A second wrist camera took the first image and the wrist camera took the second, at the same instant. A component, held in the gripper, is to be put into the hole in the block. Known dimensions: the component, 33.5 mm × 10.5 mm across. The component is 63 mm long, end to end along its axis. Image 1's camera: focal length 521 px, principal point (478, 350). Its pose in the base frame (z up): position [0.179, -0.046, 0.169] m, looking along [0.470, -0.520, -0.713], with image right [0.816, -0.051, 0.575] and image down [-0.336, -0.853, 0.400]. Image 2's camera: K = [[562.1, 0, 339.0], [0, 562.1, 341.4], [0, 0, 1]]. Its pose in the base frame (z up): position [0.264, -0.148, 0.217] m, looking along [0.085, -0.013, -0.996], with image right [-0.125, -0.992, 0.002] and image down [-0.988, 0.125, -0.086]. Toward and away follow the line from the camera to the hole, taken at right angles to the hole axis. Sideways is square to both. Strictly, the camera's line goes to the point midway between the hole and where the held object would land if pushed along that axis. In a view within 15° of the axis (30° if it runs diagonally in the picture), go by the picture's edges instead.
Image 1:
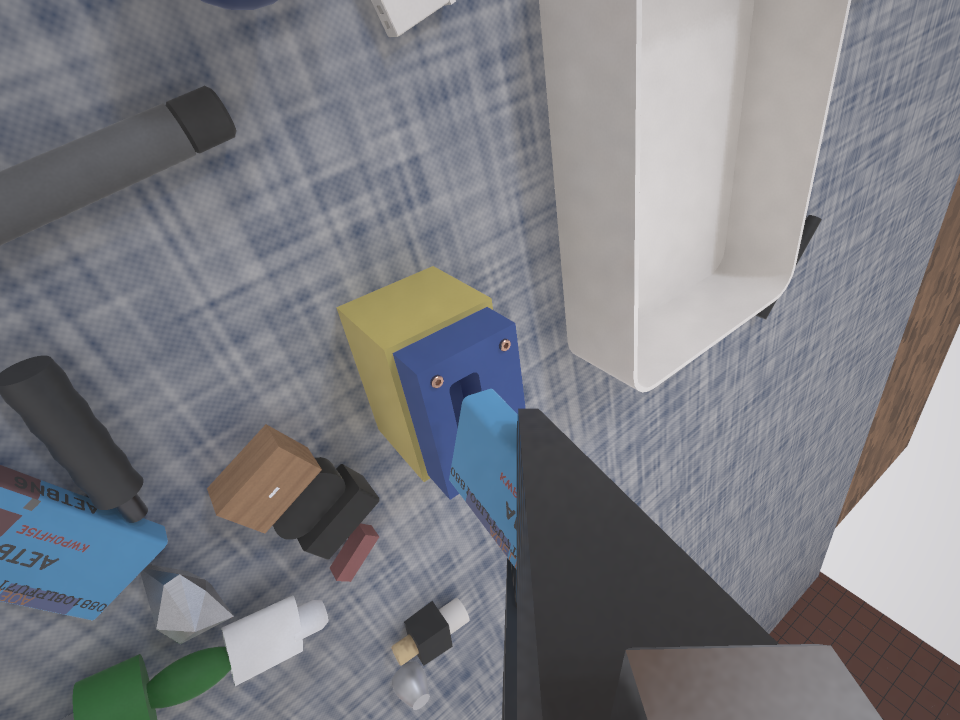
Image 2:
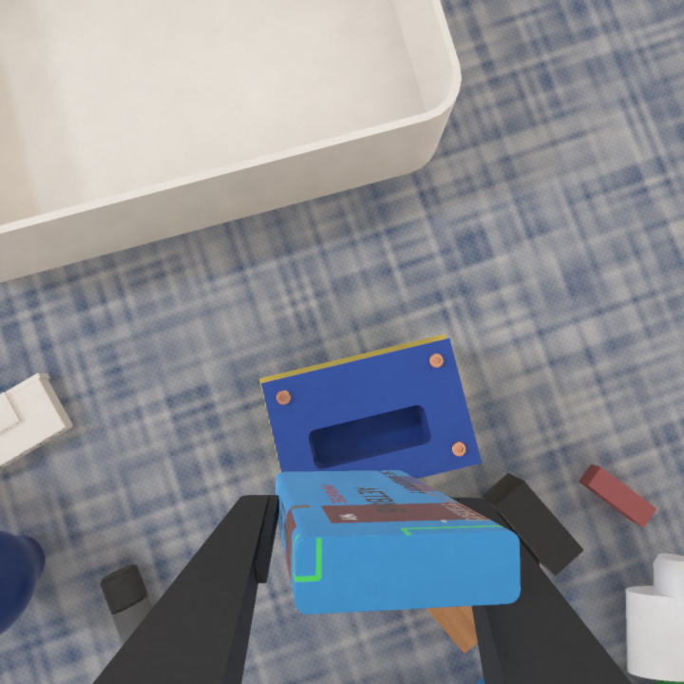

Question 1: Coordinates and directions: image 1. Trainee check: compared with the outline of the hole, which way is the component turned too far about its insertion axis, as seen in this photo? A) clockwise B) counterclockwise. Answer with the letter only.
A
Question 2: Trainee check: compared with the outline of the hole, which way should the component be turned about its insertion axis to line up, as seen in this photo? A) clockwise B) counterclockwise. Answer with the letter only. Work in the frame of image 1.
B
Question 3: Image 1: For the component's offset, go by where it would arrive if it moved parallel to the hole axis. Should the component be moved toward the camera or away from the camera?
away from the camera
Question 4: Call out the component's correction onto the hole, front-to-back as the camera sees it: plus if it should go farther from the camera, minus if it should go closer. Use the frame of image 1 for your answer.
+14.2 mm
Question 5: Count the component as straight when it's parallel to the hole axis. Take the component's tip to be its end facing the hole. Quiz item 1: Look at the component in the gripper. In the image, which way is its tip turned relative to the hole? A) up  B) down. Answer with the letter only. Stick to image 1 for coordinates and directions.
A
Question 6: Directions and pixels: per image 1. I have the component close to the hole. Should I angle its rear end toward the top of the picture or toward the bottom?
Top
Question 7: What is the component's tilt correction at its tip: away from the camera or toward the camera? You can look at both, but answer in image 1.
The tip needs 7° away from the camera.
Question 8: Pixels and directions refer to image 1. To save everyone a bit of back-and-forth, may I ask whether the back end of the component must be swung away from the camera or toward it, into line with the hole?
Toward
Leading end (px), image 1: (470, 436)
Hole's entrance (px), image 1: (471, 418)
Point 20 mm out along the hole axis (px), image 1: (508, 450)
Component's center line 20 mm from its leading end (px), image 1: (511, 485)
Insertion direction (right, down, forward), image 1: [-0.58, -0.40, 0.71]
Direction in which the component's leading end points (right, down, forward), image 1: [-0.56, -0.53, 0.64]
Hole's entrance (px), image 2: (369, 436)
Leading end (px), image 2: (341, 492)
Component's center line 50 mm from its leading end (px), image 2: (389, 546)
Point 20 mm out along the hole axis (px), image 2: (374, 443)
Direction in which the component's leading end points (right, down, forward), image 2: [-0.16, 0.08, 0.98]
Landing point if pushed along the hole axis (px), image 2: (341, 481)
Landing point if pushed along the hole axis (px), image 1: (439, 408)
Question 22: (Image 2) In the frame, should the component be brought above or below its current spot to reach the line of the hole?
Above
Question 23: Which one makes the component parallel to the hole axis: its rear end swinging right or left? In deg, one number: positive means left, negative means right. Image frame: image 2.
9
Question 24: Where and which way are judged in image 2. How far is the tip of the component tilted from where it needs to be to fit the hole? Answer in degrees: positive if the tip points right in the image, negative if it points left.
-9°
